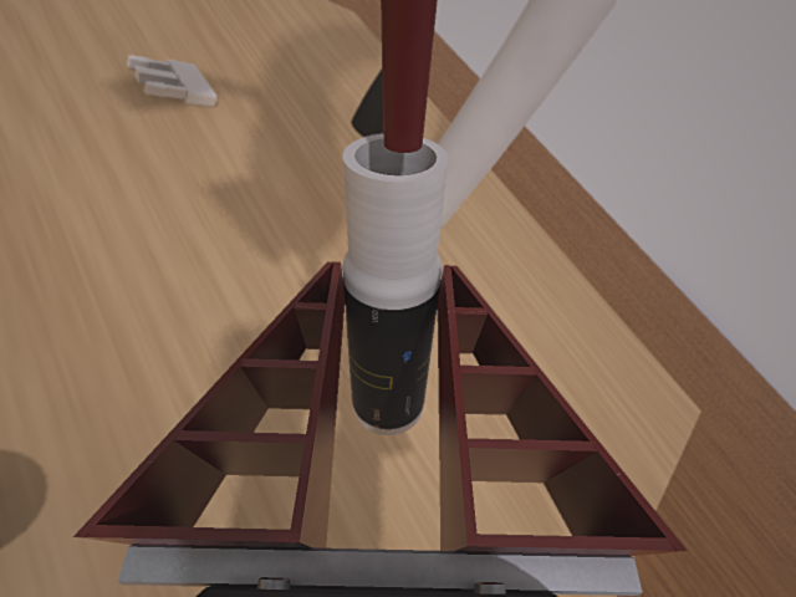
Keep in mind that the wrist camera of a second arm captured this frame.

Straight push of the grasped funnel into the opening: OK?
Yes. It's lined up and straight, so push it straight in.
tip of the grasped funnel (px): x=403, y=144
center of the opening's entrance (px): x=395, y=155
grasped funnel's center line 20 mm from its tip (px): x=407, y=30
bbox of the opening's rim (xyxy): [354, 138, 436, 175]
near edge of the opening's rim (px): x=394, y=175
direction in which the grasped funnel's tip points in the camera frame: [-0.03, 0.72, 0.69]
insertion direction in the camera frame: [-0.03, 0.72, 0.69]
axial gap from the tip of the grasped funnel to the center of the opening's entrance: 3.2 mm
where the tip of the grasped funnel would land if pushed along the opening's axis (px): x=402, y=159
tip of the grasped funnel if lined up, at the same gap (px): x=396, y=140
